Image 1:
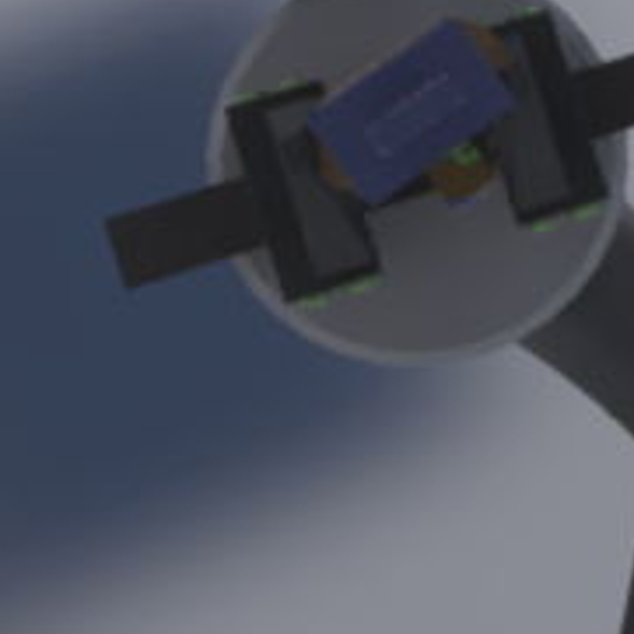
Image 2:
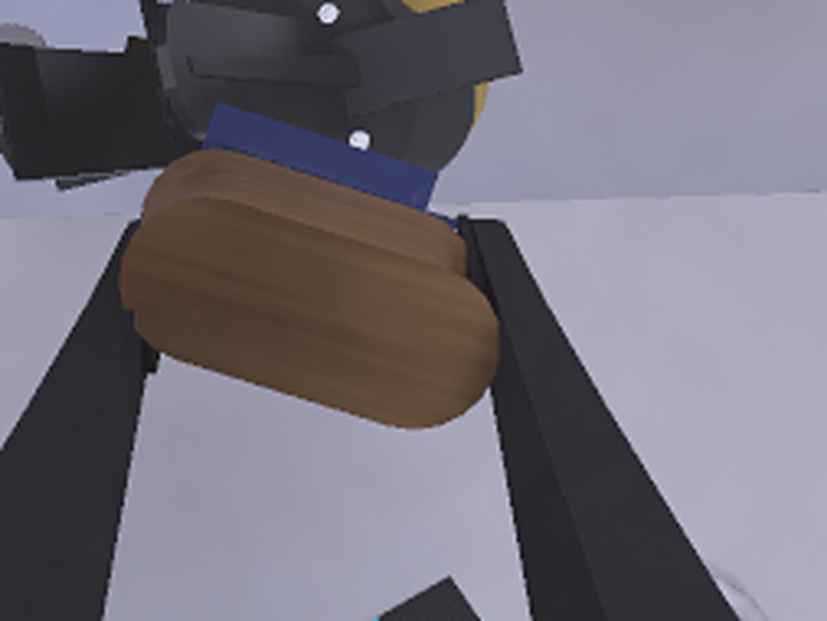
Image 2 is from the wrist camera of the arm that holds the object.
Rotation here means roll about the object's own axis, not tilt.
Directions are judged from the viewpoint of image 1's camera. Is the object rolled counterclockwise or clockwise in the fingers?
Counterclockwise
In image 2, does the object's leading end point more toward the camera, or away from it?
Away
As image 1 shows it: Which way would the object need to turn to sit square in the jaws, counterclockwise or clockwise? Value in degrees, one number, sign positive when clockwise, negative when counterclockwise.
18
